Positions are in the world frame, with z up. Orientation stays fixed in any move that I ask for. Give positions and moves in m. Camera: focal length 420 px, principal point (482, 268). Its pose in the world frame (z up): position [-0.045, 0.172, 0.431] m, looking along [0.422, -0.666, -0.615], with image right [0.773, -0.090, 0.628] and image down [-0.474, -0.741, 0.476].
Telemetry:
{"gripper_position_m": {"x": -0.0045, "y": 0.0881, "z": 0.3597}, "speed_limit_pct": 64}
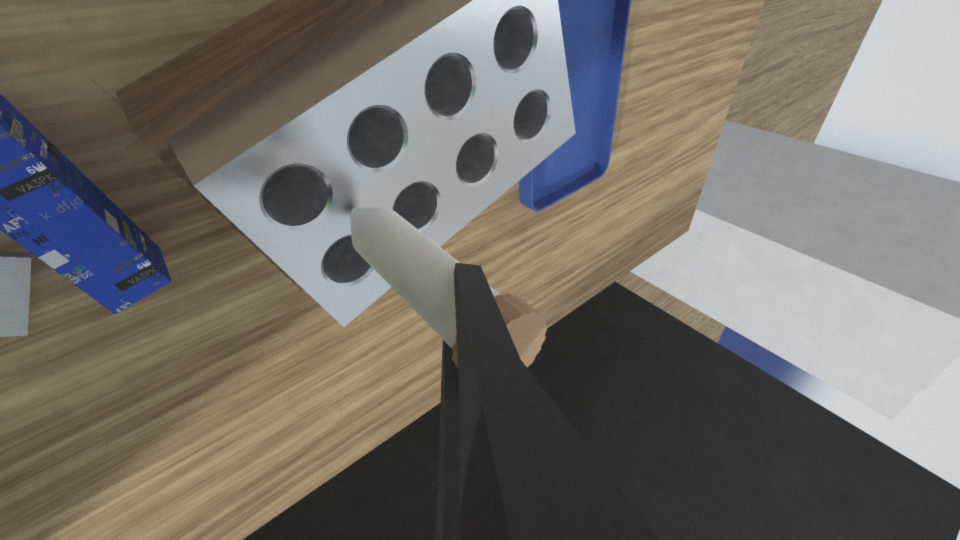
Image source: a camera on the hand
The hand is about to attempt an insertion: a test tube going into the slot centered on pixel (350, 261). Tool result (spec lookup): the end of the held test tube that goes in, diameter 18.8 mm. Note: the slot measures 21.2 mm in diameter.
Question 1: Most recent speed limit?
64%
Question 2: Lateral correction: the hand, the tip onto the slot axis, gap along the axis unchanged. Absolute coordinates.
{"x": -0.0119, "y": 0.0679, "z": 0.3597}
